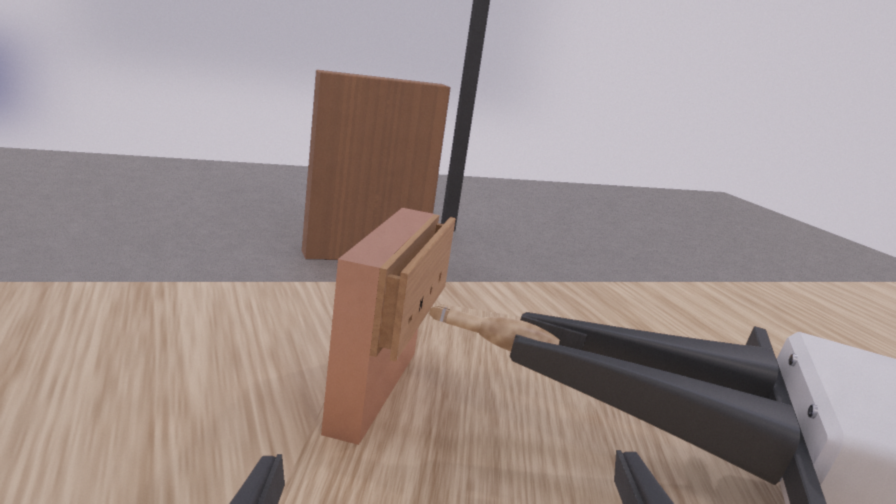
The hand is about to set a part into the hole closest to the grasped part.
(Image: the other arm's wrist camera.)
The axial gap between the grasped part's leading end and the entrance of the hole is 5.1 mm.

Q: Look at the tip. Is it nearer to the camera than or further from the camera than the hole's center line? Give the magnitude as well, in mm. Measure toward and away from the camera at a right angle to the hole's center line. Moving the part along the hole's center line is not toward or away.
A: Unclear from this view: somewhere between 10.0 mm nearer and 0.0 mm. I'd look again from closer, or from another side.
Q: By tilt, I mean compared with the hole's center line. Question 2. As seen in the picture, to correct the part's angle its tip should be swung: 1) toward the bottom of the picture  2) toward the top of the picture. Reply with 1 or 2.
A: 1
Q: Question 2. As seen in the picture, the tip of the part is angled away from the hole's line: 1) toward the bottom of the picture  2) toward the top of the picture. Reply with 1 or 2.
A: 2
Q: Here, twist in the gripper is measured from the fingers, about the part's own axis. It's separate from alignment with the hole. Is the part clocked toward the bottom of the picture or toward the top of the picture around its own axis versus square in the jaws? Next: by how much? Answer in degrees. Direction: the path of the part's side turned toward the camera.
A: Hard to tell from this view: somewhere between 24 degrees up and 13 degrees down. A closer look or another angle would help.
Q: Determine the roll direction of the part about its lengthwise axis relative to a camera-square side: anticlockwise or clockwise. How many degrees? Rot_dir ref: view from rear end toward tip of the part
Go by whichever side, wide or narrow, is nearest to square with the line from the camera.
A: Hard to tell from this view: somewhere between 7 degrees clockwise and 30 degrees anticlockwise. A closer look or another angle would help.
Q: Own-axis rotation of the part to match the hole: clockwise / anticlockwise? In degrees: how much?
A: Hard to tell from this view: somewhere between 7 degrees clockwise and 30 degrees anticlockwise. I'd look again from closer, or from another side.
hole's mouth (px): (421, 303)
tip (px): (430, 310)
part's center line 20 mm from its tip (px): (476, 324)
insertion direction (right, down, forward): [-0.97, -0.20, 0.16]
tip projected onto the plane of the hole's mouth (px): (418, 307)
